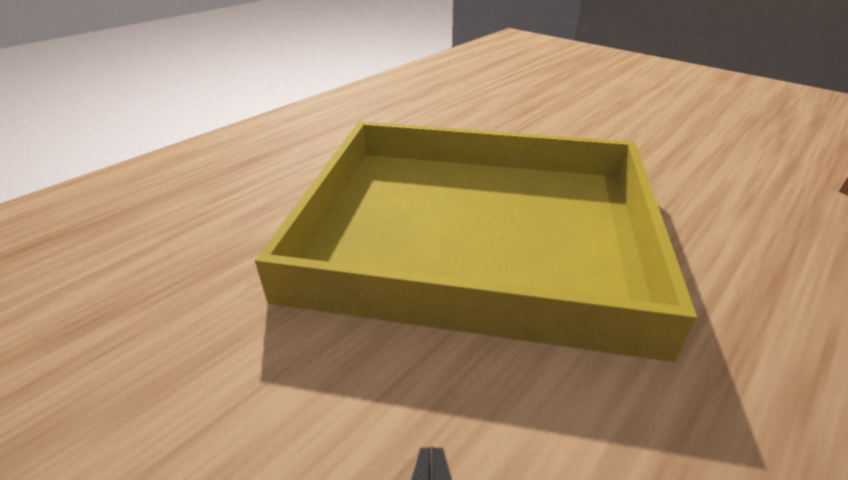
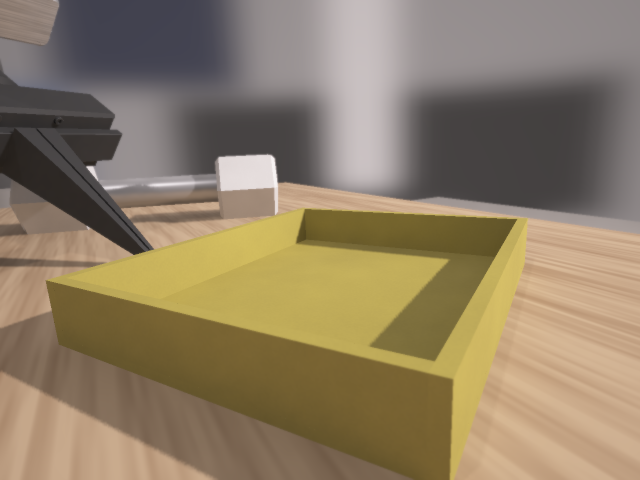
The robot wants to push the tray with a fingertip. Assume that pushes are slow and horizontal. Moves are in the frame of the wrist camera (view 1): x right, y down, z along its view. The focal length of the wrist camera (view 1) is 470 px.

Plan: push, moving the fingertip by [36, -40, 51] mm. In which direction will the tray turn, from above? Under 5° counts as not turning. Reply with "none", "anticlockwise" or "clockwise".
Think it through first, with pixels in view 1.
The push goes from [431, 455] to [524, 288].
In view 1, it goes mostly up.
The center of mass is at [476, 220].
The push's line passes right of the center of mass.
Pushing up, right of the center of mass, turns it counterclockwise.
Answer: anticlockwise
